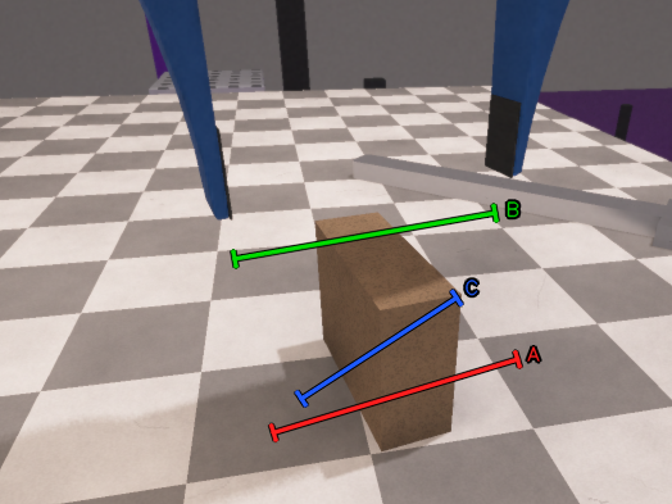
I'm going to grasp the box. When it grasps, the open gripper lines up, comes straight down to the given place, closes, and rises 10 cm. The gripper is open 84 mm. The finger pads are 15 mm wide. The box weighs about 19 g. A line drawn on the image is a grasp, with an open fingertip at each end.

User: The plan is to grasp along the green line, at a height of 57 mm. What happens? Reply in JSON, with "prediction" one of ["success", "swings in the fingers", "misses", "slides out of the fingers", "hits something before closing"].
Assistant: {"prediction": "misses"}
